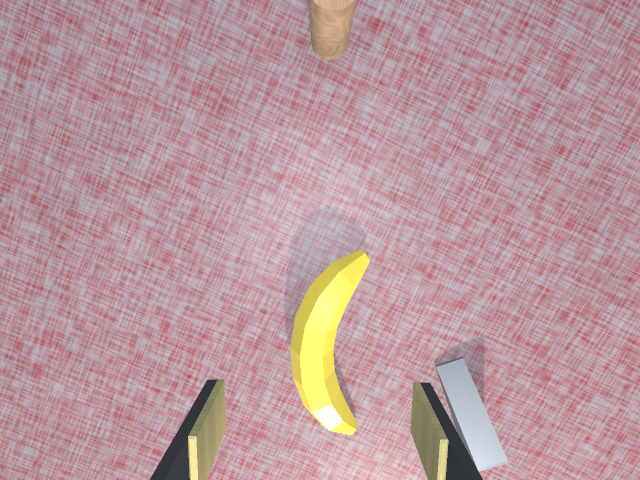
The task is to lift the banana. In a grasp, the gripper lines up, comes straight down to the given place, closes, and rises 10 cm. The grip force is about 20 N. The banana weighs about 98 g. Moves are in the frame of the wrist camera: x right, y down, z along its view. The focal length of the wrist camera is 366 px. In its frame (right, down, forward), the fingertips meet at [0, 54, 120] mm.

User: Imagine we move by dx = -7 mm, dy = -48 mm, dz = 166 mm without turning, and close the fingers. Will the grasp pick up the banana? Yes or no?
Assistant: No
